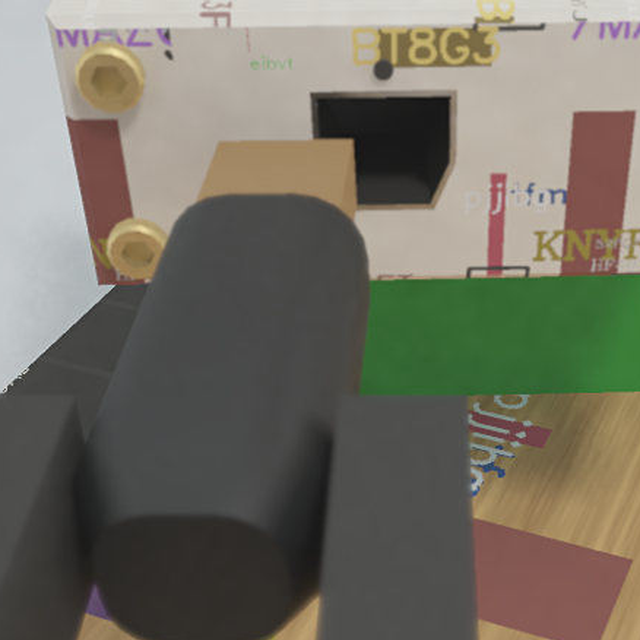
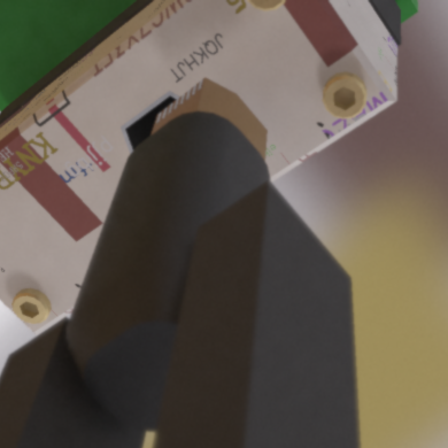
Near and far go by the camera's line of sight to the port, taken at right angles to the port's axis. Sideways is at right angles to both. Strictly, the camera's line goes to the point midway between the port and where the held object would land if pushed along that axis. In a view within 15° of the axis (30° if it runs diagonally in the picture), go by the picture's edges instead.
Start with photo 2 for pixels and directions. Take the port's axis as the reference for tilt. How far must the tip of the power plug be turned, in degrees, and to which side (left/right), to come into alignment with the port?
4.9 degrees, right
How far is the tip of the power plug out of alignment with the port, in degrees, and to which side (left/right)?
4.9 degrees, left
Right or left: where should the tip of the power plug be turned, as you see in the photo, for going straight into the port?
right
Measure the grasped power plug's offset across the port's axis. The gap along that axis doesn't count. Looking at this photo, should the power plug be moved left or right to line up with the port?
It should be moved left.
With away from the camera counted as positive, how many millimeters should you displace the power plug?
9 mm
